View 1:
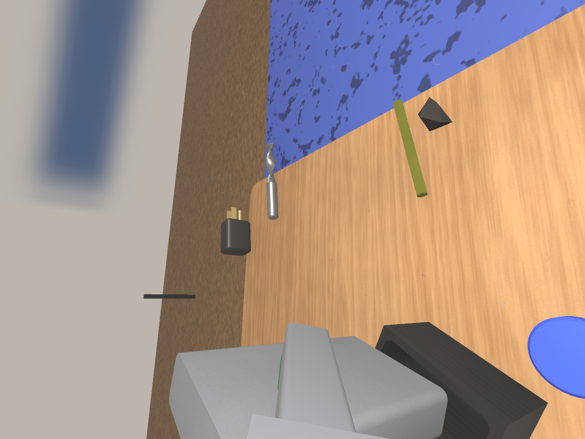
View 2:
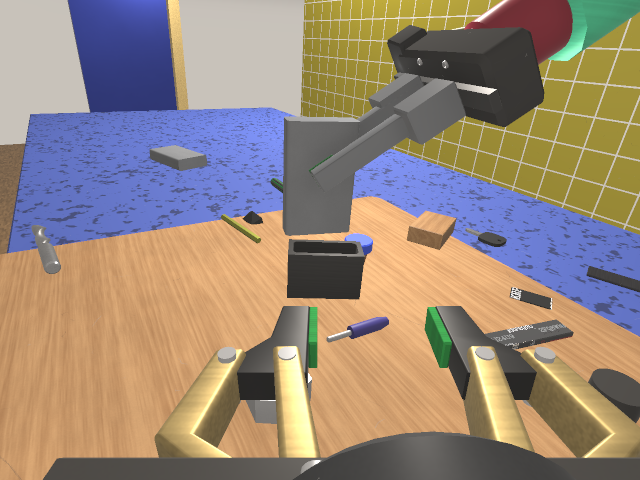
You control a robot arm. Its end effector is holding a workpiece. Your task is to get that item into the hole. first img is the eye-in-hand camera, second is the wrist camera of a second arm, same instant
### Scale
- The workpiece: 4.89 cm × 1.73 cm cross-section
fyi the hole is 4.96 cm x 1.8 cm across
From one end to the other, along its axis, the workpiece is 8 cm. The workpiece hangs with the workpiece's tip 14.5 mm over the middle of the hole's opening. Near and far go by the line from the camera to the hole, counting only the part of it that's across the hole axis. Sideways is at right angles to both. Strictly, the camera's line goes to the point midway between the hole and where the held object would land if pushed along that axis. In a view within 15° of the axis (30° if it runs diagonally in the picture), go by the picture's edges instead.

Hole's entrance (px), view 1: (423, 391)
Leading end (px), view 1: (388, 378)
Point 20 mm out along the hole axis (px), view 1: (393, 400)
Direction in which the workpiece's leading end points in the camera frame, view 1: [0.81, 0.15, 0.56]
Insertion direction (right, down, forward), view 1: [0.81, 0.15, 0.56]
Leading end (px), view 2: (315, 229)
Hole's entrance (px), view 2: (325, 247)
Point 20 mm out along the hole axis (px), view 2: (327, 223)
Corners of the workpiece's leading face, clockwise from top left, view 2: (281, 226), (343, 222), (350, 232), (285, 236)
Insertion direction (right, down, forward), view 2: [-0.06, 0.89, 0.45]
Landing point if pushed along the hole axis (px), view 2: (314, 246)
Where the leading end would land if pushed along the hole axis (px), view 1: (409, 374)
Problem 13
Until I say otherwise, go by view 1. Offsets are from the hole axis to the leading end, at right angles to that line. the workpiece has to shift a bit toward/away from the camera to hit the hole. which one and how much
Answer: toward, 3.6 mm
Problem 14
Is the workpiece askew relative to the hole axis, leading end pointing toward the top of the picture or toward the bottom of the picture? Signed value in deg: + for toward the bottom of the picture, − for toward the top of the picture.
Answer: 0
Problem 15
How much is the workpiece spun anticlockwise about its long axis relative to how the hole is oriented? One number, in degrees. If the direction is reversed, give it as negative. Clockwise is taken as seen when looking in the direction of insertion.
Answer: 12
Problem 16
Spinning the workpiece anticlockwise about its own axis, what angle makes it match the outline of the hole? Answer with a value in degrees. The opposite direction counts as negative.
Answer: -12
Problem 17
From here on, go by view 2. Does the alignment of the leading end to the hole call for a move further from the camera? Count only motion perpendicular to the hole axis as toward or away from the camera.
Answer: No
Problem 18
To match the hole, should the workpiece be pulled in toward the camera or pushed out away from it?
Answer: Pulled in
